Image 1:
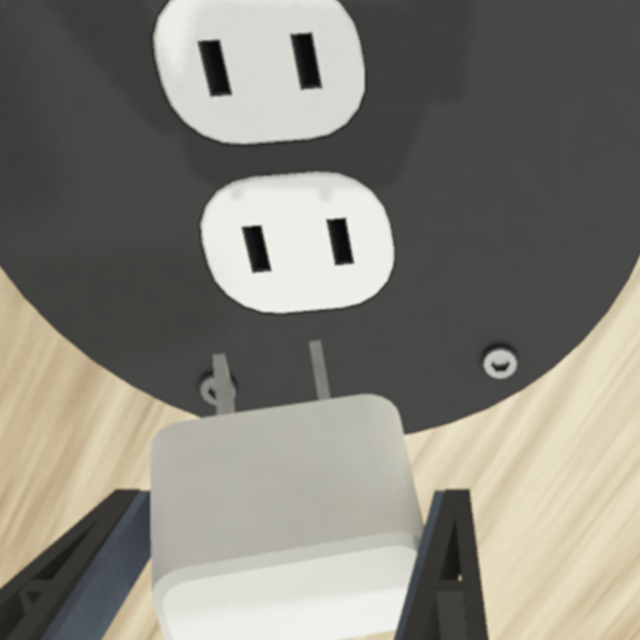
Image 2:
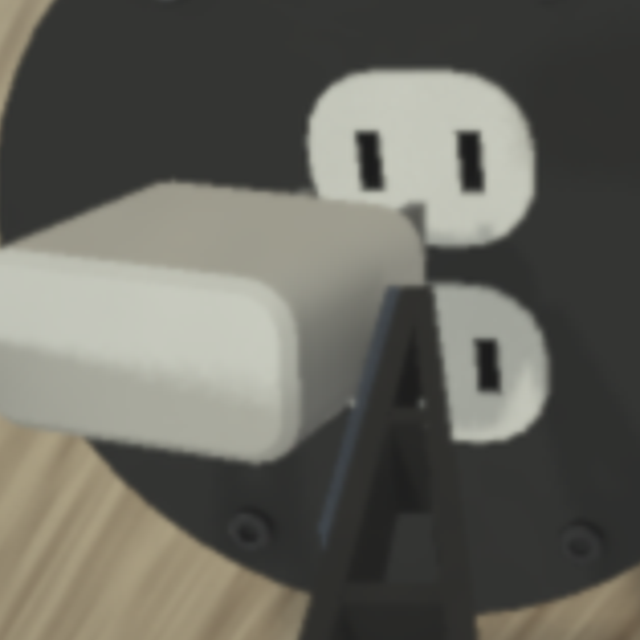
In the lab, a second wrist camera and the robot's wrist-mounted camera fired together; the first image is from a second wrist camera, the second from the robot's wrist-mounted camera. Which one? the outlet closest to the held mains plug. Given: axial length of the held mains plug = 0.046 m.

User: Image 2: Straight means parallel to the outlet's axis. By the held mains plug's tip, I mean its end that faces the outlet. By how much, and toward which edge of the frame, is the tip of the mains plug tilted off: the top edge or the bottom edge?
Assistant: 7° toward the bottom edge

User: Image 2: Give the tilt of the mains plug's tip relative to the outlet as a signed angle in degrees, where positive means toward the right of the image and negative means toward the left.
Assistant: +8°

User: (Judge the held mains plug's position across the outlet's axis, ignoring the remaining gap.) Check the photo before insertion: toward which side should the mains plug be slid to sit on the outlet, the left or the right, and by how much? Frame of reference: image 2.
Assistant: The left, 1.9 mm

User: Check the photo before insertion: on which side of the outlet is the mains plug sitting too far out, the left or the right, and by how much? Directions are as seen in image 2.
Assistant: The right, 1.9 mm

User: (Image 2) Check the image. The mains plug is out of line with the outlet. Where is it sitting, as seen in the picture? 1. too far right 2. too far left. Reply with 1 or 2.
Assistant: 1

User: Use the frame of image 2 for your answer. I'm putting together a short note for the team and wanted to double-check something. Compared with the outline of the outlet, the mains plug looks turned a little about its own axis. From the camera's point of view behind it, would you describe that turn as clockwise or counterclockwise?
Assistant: Clockwise

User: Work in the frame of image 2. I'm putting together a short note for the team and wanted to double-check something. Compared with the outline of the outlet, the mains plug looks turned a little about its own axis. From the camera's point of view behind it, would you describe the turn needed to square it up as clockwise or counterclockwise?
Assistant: Counterclockwise

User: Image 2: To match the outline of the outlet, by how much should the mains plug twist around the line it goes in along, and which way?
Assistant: Anticlockwise, 2°.

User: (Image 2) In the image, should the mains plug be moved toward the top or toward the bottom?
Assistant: Bottom
